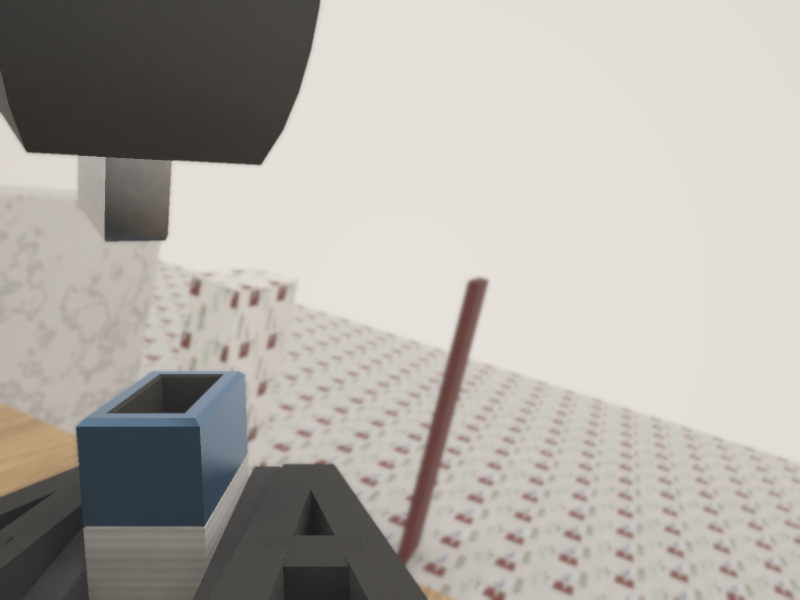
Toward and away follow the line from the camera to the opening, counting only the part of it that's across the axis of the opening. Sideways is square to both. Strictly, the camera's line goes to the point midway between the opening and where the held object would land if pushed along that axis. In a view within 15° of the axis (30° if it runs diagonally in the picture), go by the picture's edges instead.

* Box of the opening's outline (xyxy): [111, 374, 220, 412]

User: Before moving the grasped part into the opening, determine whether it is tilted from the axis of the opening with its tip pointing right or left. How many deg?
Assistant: 5° left

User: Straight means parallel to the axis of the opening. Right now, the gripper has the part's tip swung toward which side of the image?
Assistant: Left
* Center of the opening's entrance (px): (171, 391)

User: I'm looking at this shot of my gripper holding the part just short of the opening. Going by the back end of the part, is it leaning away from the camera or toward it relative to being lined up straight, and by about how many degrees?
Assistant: Toward the camera, 15°

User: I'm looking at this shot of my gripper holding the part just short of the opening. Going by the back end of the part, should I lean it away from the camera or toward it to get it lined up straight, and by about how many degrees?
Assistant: Away from the camera, 15°
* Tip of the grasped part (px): (120, 223)

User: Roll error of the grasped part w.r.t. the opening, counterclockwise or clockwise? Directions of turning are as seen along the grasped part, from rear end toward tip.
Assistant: Counterclockwise

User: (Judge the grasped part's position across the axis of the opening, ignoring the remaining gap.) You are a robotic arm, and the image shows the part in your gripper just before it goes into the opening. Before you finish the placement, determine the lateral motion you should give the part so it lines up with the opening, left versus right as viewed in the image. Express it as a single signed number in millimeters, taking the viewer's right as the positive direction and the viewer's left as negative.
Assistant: +3 mm

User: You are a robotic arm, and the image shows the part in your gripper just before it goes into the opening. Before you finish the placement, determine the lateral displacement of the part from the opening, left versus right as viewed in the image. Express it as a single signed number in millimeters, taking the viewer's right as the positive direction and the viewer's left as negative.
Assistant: -3 mm
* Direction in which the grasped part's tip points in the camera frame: [-0.17, 0.92, 0.35]
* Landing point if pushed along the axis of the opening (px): (131, 391)
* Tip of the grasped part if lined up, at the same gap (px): (161, 223)
